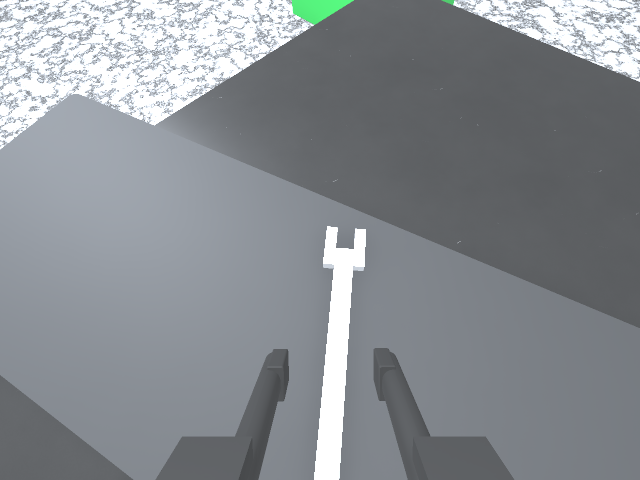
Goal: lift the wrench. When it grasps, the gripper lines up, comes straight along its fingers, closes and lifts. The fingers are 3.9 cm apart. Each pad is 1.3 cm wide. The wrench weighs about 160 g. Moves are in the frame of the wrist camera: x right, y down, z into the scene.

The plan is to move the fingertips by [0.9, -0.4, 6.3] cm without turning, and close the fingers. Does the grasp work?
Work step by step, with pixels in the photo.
Open fingertips: [311, 322] and [370, 321]
Their height above the table: 1.0 cm
Way in: clear.
The fingers overlap it by 0.2 cm from their tips.
Width at the pads: 1.3 cm
Once gripped, the pads press on it about 10° from head-on.
Weight: about 160 g
Center of mass: [338, 325]
The pads can hold that.
Answer: Yes.

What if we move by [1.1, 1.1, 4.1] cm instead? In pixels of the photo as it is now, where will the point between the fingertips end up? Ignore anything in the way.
[347, 356]

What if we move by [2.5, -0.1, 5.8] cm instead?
[366, 327]

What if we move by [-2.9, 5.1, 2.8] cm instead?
[277, 438]

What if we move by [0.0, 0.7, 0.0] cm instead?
[330, 378]

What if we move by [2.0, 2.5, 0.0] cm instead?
[374, 417]

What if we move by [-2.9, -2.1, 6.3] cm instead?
[284, 294]

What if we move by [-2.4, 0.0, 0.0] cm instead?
[278, 363]

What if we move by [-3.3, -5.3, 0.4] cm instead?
[261, 249]
